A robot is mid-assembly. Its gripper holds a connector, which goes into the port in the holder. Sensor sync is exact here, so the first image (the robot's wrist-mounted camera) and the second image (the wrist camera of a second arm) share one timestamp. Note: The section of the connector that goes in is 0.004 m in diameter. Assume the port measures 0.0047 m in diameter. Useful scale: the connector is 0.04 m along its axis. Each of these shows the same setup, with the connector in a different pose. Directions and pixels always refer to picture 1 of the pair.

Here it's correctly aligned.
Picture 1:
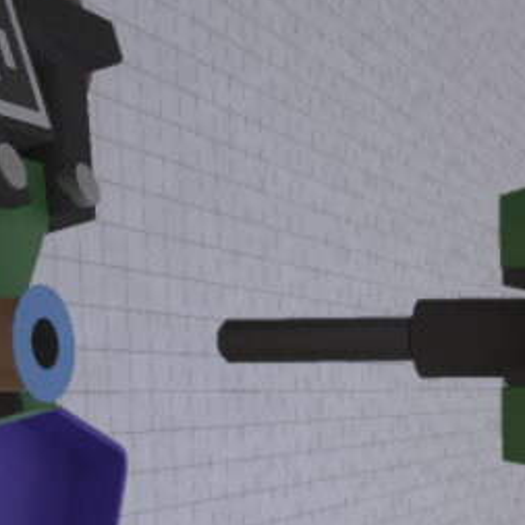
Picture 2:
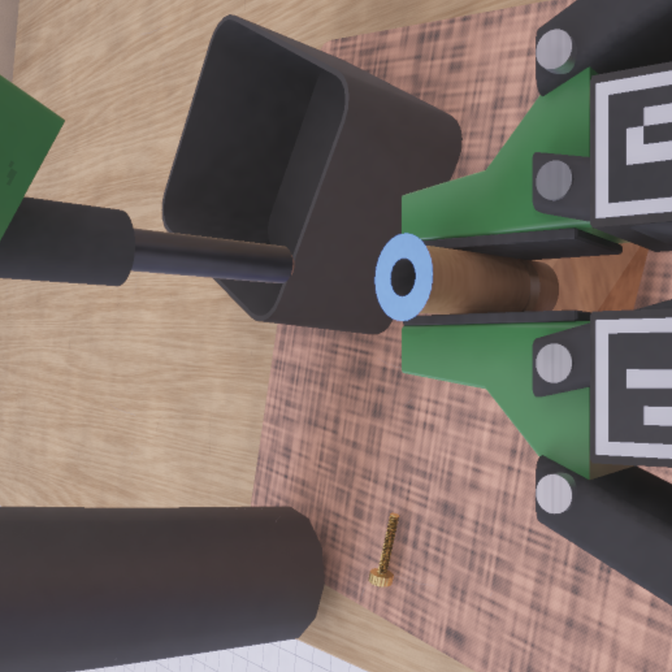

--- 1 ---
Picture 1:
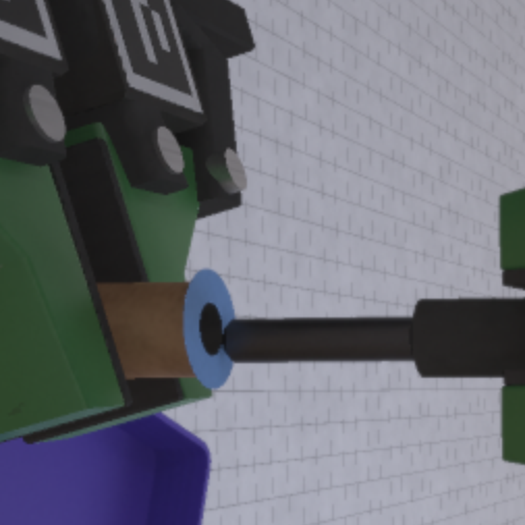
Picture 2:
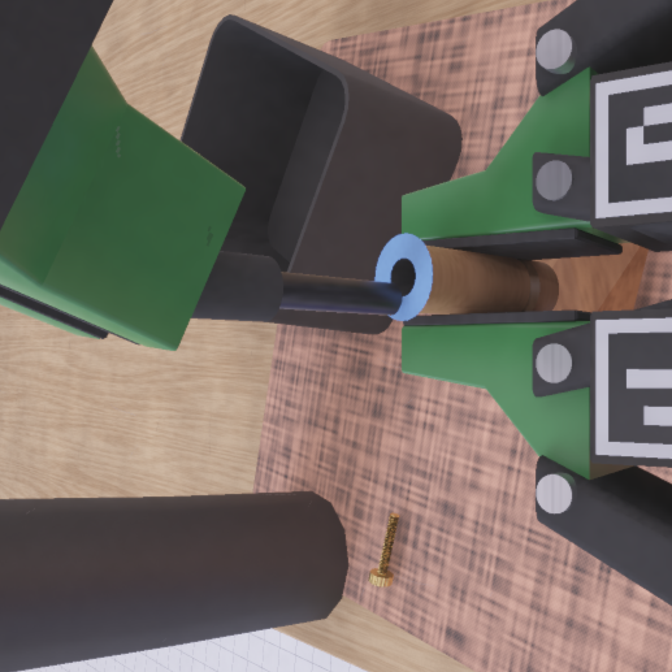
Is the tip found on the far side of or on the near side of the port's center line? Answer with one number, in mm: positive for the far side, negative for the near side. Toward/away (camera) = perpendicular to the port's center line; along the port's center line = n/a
2.7
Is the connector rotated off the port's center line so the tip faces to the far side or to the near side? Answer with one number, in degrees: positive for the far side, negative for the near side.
0
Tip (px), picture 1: (228, 341)
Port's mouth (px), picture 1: (210, 329)
